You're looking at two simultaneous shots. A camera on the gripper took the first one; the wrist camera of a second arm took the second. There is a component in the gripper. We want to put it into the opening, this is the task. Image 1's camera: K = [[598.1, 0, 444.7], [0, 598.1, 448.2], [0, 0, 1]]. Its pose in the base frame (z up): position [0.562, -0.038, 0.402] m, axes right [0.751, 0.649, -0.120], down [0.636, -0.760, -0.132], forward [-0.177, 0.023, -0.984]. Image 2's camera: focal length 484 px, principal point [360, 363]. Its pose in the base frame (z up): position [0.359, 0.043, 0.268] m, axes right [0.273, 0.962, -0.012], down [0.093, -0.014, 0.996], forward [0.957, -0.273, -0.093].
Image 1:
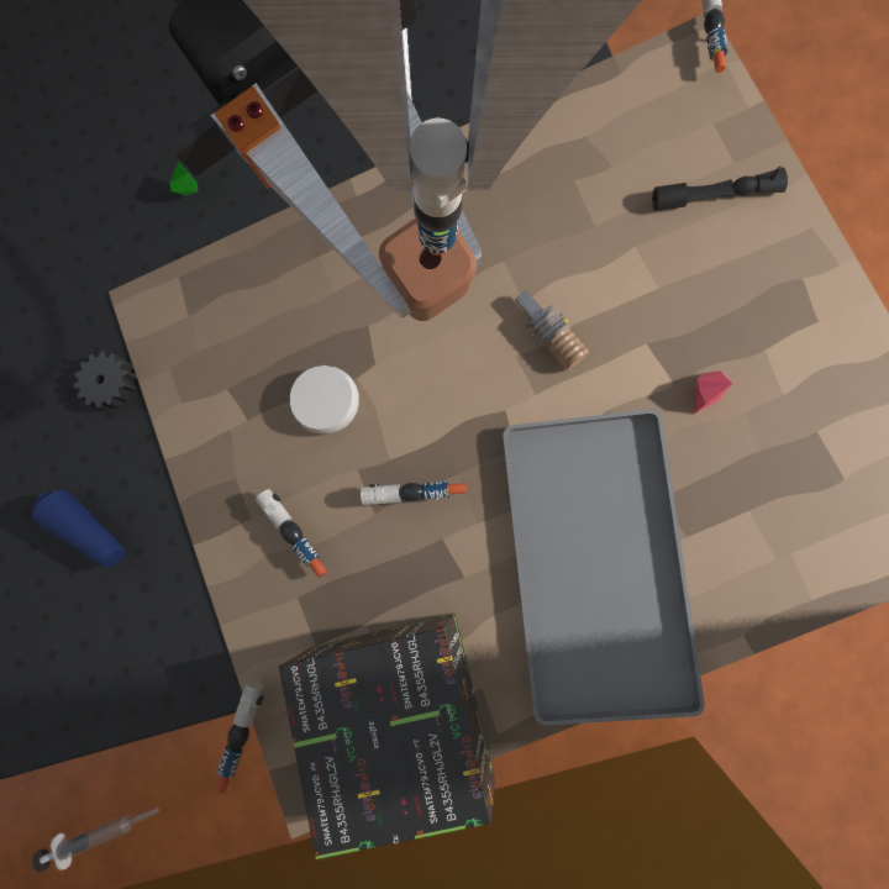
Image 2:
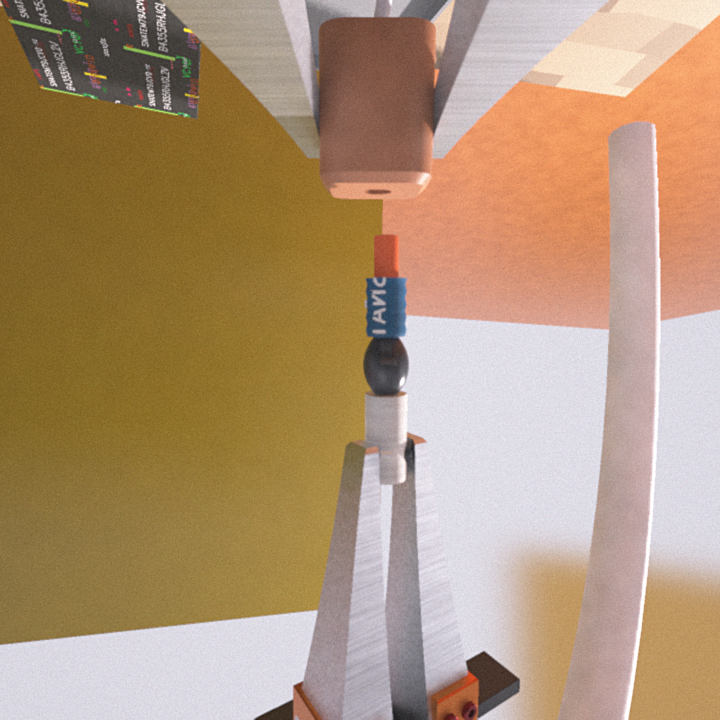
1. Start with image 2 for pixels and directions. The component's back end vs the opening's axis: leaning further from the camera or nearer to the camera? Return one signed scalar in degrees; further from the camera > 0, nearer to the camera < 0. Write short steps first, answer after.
Tip at [386, 236]
50 mm back along its center line: [385, 415]
If it were straight, that would be at [383, 413]
The difference has a component of 2.0 px nearer to the camera
At about 0.94 px/mm, that's 2.0 / 0.94 = 2.1 mm
Its back end leans asin(2.1 / 50) = 2° that way, so its tip points further from the camera
Answer: -2

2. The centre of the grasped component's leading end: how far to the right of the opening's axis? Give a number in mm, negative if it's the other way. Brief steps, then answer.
Tip at [386, 236], opening at [377, 191]
Gap along the axis ≈ 11.5 mm
Pushed straight in, it lands at [386, 192]
Its miss has a component of 9.7 px to the right
Scale that way ≈ 3.72 px/mm
Offset = 9.7 / 3.72 = 2.6 mm
Answer: 2.6

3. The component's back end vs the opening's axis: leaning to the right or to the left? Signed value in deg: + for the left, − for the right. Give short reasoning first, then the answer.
Tip at [386, 236]
50 mm back along its center line: [385, 415]
If it were straight, that would be at [383, 413]
The difference has a component of 2.0 px to the right
At about 3.47 px/mm, that's 2.0 / 3.47 = 0.6 mm
Its back end leans asin(0.6 / 50) = 1° that way, so its tip points to the left
Answer: -1
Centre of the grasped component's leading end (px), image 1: [437, 245]
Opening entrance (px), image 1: [430, 257]
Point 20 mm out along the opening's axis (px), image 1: [430, 242]
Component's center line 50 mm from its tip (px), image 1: [437, 183]
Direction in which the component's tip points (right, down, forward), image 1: [-0.01, -0.04, 1.00]
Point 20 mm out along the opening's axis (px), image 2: [376, 267]
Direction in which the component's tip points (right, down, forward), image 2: [0.00, -0.99, -0.13]
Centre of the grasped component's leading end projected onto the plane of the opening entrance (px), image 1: [436, 254]
